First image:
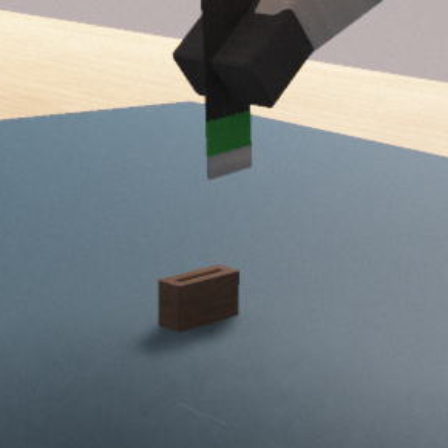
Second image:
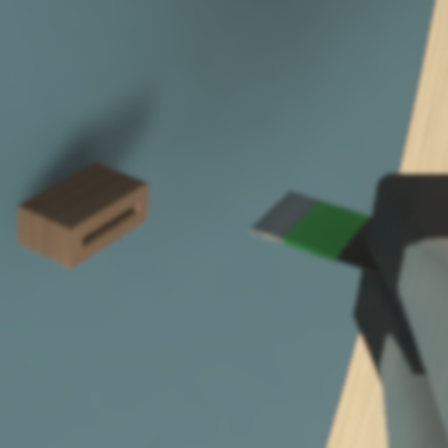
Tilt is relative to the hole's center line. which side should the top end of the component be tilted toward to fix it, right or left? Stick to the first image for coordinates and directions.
right

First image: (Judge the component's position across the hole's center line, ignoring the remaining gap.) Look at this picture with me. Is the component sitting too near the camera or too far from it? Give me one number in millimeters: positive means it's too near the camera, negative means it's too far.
+7.8 mm

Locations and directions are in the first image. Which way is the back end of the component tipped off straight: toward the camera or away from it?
The back end is tipped toward the camera.

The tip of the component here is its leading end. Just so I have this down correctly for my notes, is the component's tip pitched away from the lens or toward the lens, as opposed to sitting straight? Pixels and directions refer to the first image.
Away

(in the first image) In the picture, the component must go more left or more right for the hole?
More left

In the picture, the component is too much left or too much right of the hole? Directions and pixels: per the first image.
Too much right
